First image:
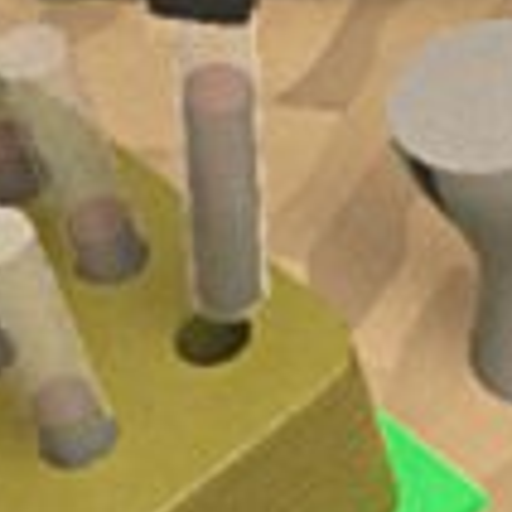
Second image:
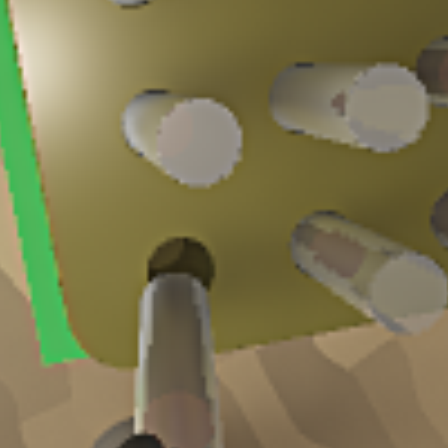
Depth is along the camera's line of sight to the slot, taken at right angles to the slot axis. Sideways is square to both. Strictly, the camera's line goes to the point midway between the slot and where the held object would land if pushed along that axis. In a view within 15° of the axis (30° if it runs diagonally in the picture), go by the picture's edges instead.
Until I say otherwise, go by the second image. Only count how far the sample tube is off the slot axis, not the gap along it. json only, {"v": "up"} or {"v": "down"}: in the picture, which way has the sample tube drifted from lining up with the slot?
{"v": "down"}

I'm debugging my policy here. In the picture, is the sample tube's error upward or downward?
Downward

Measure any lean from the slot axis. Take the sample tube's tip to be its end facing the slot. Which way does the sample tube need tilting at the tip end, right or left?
Left

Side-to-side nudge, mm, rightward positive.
2.3 mm

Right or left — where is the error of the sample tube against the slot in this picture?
Left

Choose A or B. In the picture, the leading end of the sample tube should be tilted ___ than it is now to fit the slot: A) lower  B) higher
A

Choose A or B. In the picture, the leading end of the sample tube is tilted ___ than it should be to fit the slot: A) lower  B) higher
B

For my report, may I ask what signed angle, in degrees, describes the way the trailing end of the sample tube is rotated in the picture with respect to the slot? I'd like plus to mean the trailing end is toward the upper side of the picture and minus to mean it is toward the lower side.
-8°
